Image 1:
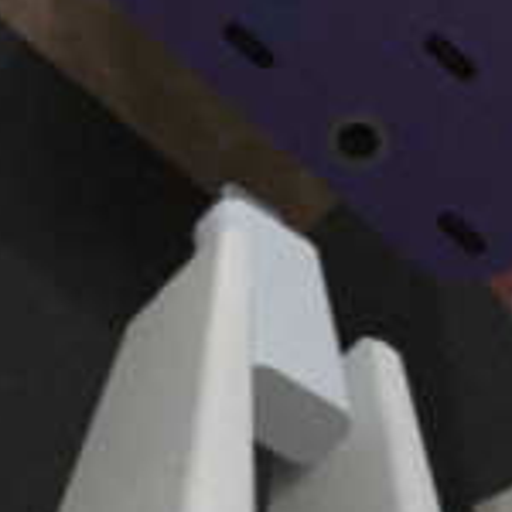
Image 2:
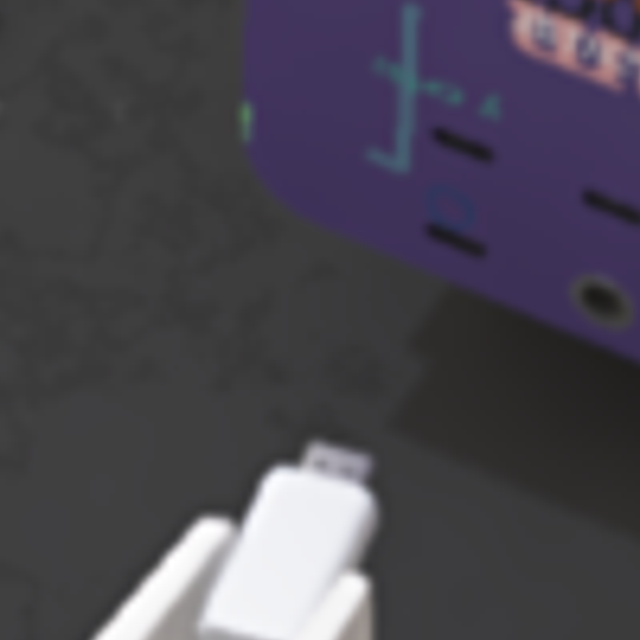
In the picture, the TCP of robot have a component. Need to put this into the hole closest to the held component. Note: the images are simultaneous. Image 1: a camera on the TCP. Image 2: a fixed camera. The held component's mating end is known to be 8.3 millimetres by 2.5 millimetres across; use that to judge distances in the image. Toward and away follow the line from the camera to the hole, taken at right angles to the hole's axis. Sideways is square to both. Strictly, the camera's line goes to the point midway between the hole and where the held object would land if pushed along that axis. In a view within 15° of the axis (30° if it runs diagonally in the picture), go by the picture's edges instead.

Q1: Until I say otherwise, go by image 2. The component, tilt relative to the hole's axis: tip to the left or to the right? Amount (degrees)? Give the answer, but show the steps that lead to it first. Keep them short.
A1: Tip at [343, 456]
20 mm back along its center line: [287, 575]
If it were straight, that would be at [263, 570]
The difference has a component of 22.1 px to the right
At about 8.37 px/mm, that's 22.1 / 8.37 = 2.6 mm
Its rear end leans asin(2.6 / 20) = 7° that way, so its tip points to the left
Answer: 7° left
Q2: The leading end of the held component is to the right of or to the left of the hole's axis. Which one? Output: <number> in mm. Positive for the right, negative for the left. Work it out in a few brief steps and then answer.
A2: Tip at [343, 456], hole at [456, 240]
Gap along the axis ≈ 36.7 mm
Pushed straight in, it lands at [480, 257]
Its miss has a component of 29.9 px to the right
Scale that way ≈ 7.9 px/mm
Offset = 29.9 / 7.9 = 3.8 mm
Answer: 3.8
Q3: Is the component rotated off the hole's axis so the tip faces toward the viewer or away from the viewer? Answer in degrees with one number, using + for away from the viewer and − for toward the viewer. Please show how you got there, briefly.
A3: If it were straight, the component would be seen about 56° from end-on
It's seen about 52° from end-on
Its rear end leans 56 - 52 = 4° toward the viewer, so its tip points away from the viewer
Answer: 4
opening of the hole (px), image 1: [249, 46]
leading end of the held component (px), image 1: [249, 206]
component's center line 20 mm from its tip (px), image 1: [268, 323]
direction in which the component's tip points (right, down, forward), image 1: [-0.11, -0.39, 0.91]
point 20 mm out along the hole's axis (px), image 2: [381, 346]
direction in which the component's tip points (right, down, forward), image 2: [0.34, -0.72, 0.60]
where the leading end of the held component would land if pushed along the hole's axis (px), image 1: [262, 69]
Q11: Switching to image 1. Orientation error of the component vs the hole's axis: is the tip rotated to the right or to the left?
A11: left
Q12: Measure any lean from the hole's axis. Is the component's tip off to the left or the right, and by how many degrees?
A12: The left, 8°
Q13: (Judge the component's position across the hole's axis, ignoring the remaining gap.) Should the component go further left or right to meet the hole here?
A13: left
